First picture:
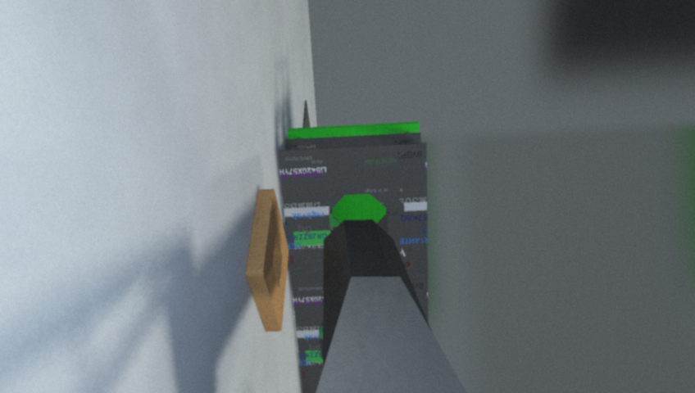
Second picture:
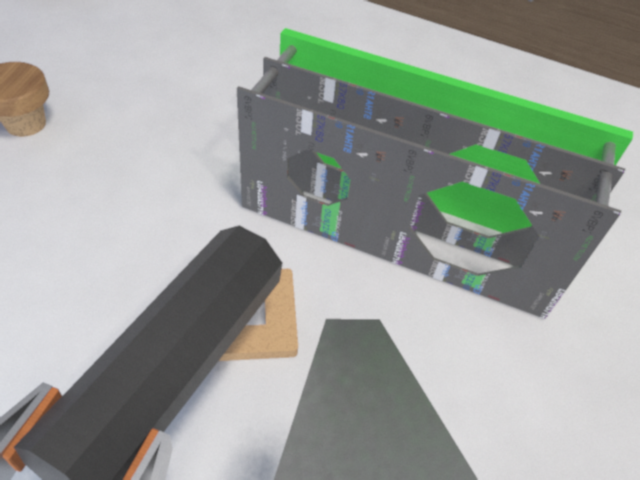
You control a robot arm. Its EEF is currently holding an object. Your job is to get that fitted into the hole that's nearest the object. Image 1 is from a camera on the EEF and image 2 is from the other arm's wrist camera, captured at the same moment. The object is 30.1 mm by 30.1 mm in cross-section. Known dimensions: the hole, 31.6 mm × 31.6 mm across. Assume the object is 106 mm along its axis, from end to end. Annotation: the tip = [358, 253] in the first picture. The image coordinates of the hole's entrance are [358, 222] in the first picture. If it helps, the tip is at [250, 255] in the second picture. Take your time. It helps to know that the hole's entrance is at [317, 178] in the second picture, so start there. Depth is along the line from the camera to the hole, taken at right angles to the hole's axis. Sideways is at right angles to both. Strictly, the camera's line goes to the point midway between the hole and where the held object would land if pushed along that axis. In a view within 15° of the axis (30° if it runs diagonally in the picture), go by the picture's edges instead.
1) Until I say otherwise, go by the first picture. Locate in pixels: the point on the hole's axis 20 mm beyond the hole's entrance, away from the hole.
[358, 236]
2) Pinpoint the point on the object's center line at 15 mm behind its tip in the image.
[360, 265]
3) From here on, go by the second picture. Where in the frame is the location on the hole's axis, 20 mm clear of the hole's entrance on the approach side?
[300, 206]
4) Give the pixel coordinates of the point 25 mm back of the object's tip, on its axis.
[215, 296]
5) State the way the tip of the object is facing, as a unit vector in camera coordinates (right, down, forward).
[0.46, -0.61, 0.64]
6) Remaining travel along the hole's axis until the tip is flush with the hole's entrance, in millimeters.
55 mm
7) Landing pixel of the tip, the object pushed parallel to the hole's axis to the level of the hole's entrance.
[303, 173]
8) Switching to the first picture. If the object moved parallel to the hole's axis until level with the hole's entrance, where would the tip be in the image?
[358, 209]
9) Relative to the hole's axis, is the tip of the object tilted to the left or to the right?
Left
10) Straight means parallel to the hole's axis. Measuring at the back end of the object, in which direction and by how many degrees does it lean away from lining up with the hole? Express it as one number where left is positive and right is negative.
-4°
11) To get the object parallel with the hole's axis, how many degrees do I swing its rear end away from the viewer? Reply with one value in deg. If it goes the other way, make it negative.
6
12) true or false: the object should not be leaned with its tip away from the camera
true
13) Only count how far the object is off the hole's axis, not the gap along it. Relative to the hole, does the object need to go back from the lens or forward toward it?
Back from the lens, 7 mm.
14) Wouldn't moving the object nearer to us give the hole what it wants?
No
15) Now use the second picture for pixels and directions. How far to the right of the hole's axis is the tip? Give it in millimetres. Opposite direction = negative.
-7
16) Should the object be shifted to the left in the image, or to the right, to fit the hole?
It should be shifted to the right.
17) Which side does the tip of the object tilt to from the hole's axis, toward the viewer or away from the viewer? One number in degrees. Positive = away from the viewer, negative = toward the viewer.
2
